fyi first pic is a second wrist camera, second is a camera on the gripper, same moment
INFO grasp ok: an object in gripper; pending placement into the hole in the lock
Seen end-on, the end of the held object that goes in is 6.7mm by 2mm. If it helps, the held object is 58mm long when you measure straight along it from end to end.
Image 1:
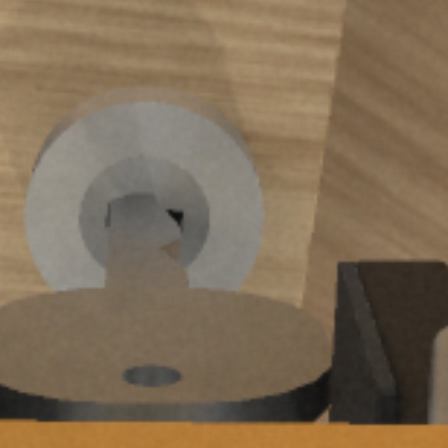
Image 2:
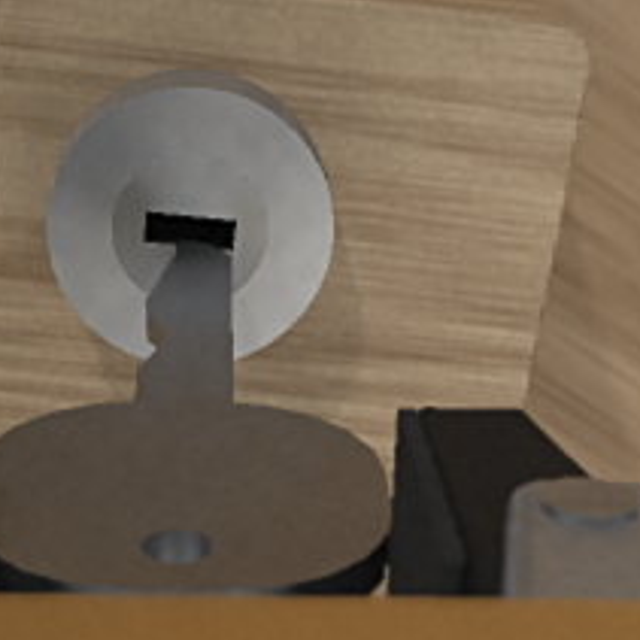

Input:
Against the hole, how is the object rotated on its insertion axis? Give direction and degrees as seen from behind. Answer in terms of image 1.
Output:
Anticlockwise 6°
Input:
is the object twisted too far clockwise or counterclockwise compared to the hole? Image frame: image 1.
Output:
counterclockwise
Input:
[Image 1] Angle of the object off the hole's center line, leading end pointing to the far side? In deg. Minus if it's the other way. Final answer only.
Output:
3
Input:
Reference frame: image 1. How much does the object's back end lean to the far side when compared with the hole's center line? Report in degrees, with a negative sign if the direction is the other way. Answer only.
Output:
-3
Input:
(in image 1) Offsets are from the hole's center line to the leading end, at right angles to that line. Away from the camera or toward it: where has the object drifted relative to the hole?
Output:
Toward it
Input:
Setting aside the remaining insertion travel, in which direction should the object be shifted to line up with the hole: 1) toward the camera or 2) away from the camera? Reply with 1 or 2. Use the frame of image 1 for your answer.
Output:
2
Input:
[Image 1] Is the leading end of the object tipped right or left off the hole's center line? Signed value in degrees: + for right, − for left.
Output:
-1
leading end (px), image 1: (145, 202)
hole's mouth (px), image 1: (144, 219)
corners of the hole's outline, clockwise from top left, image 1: (108, 203), (183, 211), (180, 236), (105, 228)
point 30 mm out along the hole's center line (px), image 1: (143, 332)
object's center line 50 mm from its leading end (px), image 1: (150, 383)
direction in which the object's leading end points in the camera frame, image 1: [-0.01, -0.32, 0.95]
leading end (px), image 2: (189, 253)
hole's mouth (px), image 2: (189, 231)
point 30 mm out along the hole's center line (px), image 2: (188, 357)
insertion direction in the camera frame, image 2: [0.01, -0.41, 0.91]
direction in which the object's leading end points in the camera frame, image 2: [0.02, -0.45, 0.89]
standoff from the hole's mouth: 0 mm
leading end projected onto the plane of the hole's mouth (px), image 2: (189, 252)
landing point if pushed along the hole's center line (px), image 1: (145, 202)
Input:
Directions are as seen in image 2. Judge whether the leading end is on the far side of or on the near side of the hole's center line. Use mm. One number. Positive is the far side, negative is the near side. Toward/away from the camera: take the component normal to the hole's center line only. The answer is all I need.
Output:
2
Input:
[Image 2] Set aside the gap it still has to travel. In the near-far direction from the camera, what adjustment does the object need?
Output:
Move it nearer the camera.
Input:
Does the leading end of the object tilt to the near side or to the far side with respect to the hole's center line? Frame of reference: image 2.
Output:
near side
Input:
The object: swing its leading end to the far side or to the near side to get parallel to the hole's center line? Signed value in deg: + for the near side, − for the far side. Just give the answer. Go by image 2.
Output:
-3
